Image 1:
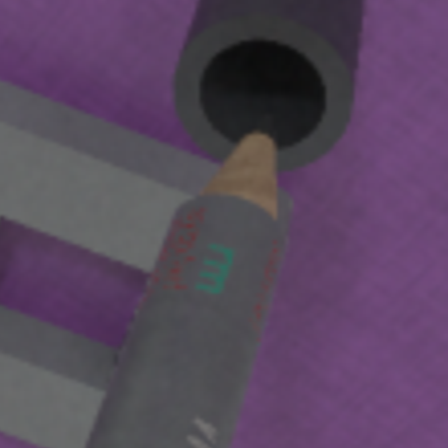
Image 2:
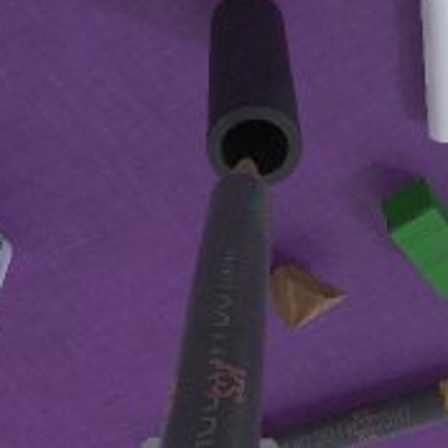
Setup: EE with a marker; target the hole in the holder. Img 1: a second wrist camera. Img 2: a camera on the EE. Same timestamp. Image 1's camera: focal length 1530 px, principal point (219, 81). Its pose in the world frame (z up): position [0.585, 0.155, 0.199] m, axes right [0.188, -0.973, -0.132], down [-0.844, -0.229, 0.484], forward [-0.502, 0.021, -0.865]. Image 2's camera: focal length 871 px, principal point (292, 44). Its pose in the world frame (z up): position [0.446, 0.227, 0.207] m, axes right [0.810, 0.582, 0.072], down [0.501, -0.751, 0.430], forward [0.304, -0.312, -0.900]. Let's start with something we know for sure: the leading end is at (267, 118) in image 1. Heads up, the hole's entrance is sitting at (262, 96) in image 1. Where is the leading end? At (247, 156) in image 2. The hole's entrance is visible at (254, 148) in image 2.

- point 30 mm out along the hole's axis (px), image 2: (260, 244)

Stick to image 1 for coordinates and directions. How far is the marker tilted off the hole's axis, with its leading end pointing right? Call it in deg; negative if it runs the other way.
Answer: 4

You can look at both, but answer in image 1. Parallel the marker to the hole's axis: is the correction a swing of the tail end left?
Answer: no
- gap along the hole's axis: 2.4 mm

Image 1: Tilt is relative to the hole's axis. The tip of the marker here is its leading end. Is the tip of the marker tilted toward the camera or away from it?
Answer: toward

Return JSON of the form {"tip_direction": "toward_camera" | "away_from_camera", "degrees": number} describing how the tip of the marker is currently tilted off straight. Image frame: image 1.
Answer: {"tip_direction": "toward_camera", "degrees": 8}

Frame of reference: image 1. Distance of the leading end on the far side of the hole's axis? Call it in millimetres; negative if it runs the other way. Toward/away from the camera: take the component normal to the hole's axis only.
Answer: 1.1

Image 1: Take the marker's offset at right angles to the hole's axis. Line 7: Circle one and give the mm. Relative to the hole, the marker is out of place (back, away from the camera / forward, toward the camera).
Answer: Back, away from the camera, 1.1 mm
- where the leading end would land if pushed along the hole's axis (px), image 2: (247, 149)
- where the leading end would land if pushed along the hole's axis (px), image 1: (270, 107)
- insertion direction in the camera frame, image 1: [0.13, -0.48, 0.86]
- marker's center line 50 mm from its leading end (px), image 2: (227, 305)
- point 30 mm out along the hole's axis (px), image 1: (225, 262)
